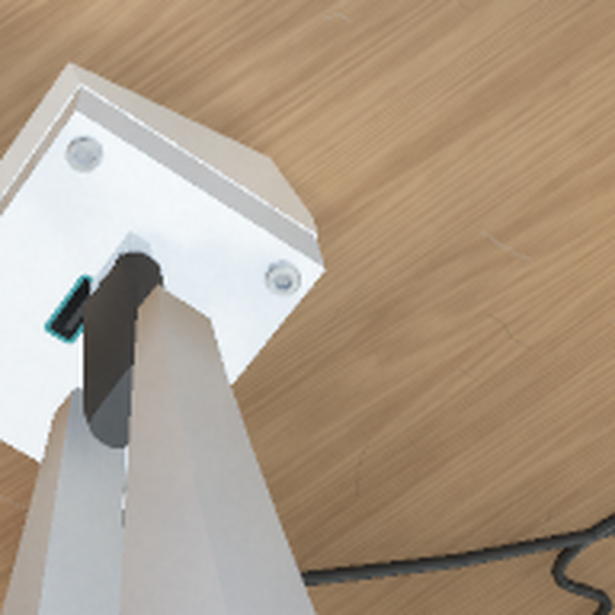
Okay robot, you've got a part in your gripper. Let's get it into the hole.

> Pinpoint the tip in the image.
(120, 263)

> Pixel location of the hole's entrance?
(77, 309)

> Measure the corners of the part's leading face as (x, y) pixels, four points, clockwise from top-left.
(129, 229), (150, 243), (110, 297), (89, 284)

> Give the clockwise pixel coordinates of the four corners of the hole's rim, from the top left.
(85, 277), (107, 291), (69, 340), (47, 327)

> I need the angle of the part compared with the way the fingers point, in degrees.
6°

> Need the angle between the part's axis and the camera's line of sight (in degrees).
22°

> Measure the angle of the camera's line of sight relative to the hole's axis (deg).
30°

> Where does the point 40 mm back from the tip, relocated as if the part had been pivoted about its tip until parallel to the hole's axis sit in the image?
(111, 398)

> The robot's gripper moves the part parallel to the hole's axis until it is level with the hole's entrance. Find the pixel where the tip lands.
(121, 249)

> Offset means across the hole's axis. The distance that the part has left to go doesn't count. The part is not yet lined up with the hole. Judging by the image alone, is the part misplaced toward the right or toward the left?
Toward the right

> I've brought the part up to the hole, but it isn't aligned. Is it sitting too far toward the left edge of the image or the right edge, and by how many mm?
The right edge, 6.7 mm

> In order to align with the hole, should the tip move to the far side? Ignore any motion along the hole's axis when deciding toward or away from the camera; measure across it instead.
yes

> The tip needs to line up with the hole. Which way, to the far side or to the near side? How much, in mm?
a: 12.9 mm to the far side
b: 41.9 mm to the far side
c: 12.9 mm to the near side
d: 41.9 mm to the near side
a

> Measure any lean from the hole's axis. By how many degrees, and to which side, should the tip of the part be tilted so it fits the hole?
3° to the right

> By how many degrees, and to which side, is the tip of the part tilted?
3° to the left

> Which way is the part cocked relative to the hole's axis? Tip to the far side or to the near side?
far side

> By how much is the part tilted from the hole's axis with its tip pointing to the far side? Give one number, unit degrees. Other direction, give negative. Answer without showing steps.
6
